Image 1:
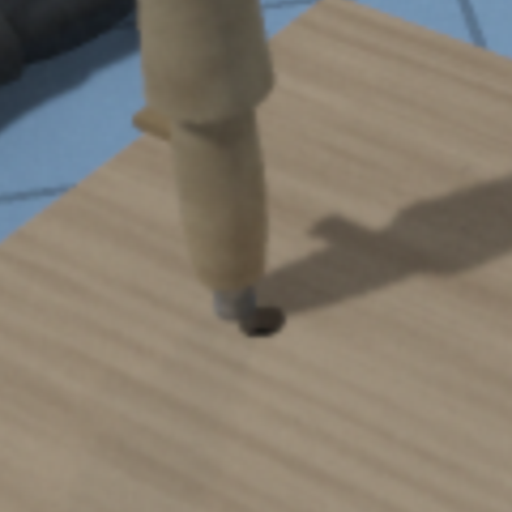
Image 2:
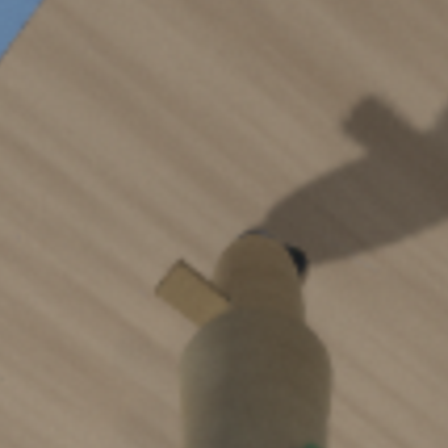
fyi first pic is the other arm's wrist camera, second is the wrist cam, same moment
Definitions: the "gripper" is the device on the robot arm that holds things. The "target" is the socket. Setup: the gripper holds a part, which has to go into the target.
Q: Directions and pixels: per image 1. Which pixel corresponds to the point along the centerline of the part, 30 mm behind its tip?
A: (202, 28)
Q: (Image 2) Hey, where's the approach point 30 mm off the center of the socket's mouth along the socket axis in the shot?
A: (288, 438)
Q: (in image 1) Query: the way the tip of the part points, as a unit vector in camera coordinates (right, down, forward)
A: [0.03, 0.83, 0.55]
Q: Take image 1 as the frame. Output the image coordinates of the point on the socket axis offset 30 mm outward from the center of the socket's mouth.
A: (230, 39)
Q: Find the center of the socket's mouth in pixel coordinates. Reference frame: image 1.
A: (261, 320)
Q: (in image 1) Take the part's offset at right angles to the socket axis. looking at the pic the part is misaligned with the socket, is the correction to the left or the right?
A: to the right
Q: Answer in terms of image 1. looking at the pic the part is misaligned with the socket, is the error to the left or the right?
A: to the left
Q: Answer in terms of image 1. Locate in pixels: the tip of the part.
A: (235, 308)
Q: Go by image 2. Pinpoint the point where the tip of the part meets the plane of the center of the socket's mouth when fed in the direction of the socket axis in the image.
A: (255, 249)
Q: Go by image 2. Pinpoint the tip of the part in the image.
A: (255, 250)
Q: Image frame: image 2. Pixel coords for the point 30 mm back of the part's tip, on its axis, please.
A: (255, 415)
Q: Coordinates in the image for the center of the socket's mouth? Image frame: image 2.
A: (283, 270)
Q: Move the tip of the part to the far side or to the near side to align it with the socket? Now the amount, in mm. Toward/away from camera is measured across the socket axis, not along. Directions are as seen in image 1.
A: near side, 1.9 mm
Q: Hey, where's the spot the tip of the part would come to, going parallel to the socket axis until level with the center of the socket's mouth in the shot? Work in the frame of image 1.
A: (235, 309)
